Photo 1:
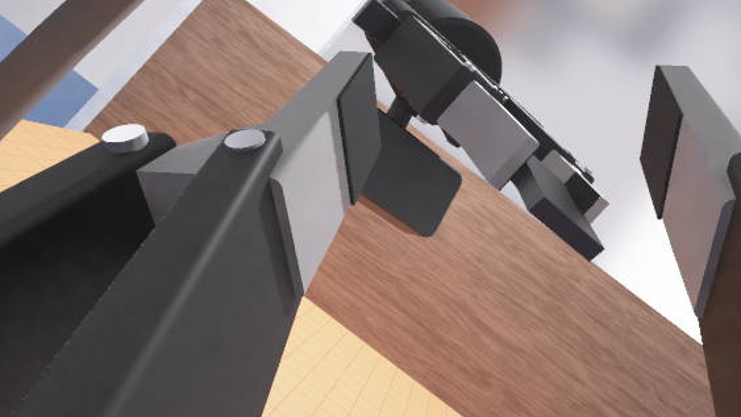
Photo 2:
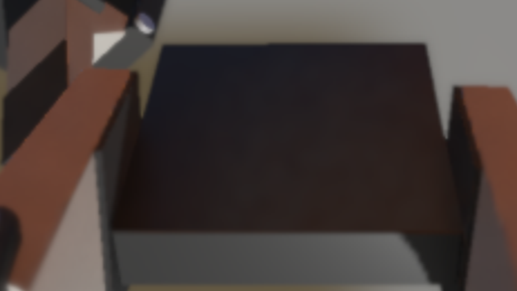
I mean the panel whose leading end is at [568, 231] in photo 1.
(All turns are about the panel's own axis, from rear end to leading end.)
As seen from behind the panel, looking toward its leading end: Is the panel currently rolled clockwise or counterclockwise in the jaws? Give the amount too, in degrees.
Counterclockwise, 2 degrees
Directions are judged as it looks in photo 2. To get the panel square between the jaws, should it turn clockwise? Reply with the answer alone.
Yes
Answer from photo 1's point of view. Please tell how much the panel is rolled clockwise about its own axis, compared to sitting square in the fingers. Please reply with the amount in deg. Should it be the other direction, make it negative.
2
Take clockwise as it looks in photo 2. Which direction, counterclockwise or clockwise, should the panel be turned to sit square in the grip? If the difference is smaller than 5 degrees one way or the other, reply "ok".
ok
